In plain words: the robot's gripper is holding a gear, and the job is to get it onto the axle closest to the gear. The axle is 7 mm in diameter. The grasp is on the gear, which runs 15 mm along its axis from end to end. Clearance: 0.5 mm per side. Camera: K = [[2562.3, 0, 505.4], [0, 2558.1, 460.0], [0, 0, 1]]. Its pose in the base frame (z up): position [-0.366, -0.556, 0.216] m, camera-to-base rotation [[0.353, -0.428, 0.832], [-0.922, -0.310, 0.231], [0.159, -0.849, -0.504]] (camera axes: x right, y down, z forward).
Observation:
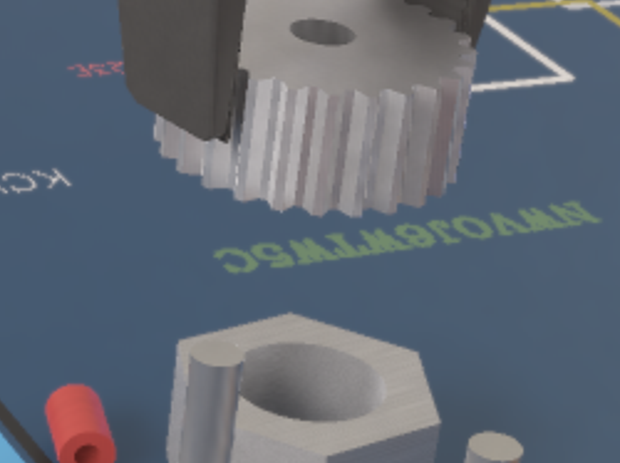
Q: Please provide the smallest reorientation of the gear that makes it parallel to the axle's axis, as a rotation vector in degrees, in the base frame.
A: [0, 0, 0]
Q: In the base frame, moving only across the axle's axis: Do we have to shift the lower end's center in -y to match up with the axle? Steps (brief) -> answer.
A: Move right ≈ -7.9 mm, along [0.38, -0.92, 0.00]
Move away from the camera ≈ 6.1 mm, along [0.92, 0.38, 0.00]
y: -7.9 × -0.92 + 6.1 × 0.38 = 9.6 mm
=> No
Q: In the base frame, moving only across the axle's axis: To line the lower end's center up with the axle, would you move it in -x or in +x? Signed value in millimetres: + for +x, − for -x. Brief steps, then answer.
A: Move right ≈ -7.9 mm, along [0.38, -0.92, 0.00]
Move away from the camera ≈ 6.1 mm, along [0.92, 0.38, 0.00]
x: -7.9 × 0.38 + 6.1 × 0.92 = 2.6 mm
=> 2.6
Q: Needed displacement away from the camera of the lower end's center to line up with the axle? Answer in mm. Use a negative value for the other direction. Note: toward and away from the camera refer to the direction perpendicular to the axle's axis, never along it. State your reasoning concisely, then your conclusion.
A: Lower end at (306, 148), axle at (217, 353)
Gap along the axis ≈ 33.3 mm
Pushed straight on, it lands at (275, 383)
Its miss has a component of 22.8 px towards the camera
Scale that way ≈ 3.76 px/mm
Offset = 22.8 / 3.76 = 6.1 mm
=> 6.1
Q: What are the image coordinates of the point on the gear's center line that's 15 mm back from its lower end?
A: (322, 33)
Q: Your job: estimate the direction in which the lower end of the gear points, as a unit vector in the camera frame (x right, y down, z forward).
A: [-0.16, 0.85, 0.50]
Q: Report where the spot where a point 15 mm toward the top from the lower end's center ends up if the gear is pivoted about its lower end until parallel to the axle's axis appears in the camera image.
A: (322, 33)
